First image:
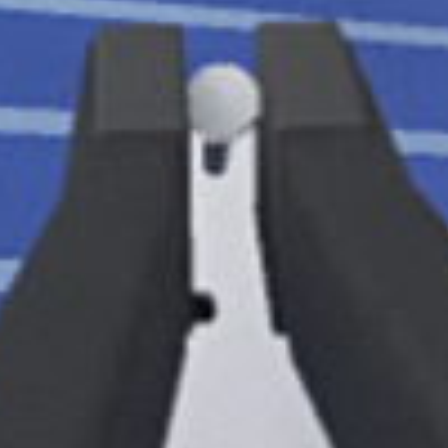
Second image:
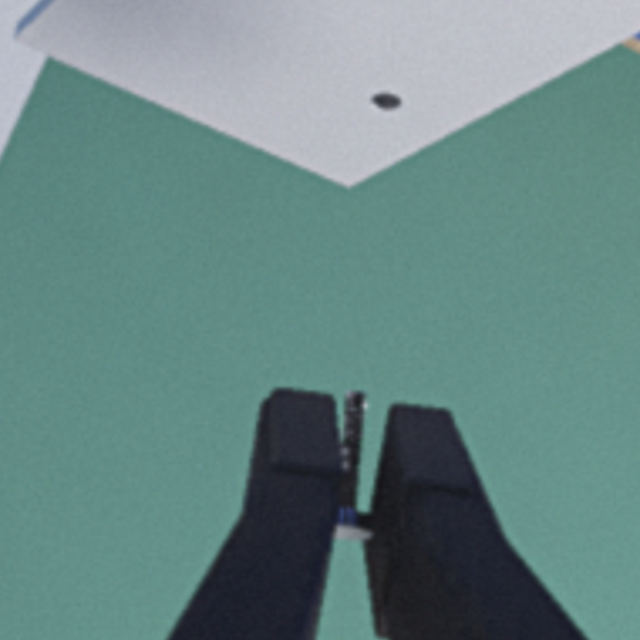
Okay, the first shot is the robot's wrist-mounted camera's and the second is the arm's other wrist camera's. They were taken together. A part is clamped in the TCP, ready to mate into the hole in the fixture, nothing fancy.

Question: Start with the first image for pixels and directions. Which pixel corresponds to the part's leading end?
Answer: x=214, y=165

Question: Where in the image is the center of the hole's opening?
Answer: x=201, y=307

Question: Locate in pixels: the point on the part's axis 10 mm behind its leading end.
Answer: x=218, y=132

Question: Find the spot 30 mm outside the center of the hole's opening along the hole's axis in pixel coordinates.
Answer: x=209, y=238

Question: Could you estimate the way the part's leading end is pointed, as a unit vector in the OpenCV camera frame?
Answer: [0.01, 0.45, 0.89]

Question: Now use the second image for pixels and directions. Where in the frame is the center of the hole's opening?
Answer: x=386, y=102

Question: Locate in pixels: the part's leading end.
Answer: x=356, y=393

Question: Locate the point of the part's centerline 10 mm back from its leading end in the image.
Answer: x=350, y=465

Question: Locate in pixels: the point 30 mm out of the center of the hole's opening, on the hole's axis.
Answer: x=370, y=292

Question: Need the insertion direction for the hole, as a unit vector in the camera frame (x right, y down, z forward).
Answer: [0.10, -0.92, 0.38]

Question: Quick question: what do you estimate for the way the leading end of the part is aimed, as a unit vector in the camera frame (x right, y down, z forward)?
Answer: [0.10, -0.92, 0.38]

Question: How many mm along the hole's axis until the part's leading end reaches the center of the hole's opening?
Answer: 43.3 mm

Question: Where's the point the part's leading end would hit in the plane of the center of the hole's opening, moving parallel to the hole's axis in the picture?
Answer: x=379, y=115

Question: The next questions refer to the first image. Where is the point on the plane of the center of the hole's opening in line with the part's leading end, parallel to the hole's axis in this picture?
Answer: x=202, y=276

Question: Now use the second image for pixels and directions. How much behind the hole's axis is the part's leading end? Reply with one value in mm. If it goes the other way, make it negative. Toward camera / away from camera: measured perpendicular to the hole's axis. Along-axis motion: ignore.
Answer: 3.8

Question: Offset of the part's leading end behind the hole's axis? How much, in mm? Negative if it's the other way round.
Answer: 3.8

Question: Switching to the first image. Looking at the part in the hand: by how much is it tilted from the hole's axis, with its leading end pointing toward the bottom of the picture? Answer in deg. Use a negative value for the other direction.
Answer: 0
